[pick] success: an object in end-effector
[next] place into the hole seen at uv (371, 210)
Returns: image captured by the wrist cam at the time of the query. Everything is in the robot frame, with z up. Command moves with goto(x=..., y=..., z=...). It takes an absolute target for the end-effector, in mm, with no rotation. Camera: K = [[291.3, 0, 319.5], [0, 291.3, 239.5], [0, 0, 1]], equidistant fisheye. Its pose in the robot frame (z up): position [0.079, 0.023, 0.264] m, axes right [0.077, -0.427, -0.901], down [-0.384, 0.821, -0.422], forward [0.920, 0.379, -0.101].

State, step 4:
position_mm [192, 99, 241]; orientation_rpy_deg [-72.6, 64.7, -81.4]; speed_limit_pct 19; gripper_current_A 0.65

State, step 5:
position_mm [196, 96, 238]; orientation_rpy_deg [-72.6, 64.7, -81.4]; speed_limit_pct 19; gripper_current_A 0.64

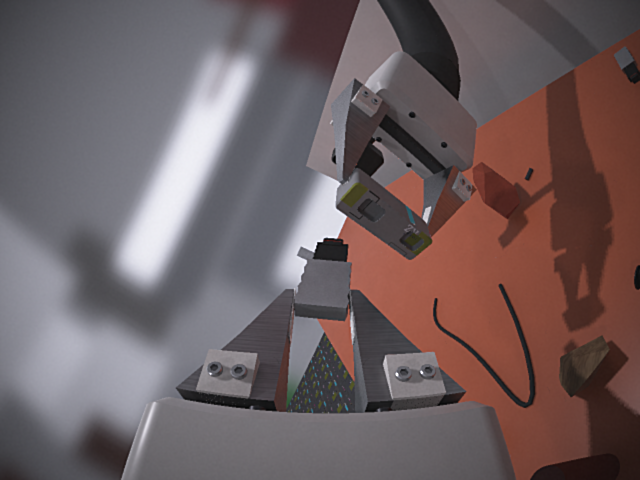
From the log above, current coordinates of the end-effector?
[196, 96, 238]
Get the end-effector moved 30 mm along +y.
goto(x=196, y=126, z=238)
